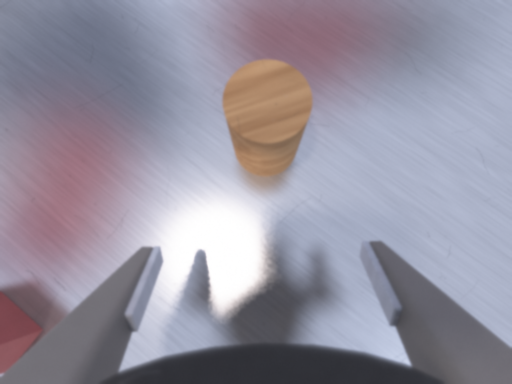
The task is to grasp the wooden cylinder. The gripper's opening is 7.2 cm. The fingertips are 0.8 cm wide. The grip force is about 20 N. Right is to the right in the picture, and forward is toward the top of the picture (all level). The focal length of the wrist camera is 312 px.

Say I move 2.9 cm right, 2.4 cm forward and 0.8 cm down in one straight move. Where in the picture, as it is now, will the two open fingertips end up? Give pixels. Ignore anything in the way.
[243, 191] and [423, 186]

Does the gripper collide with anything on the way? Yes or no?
No

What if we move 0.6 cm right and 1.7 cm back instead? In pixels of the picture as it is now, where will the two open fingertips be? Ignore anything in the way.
[176, 301] and [379, 296]

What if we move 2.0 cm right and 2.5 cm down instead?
[224, 252] and [388, 248]

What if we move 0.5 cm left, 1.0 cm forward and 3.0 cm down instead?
[172, 230] and [326, 226]

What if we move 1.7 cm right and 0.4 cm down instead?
[211, 253] and [403, 248]
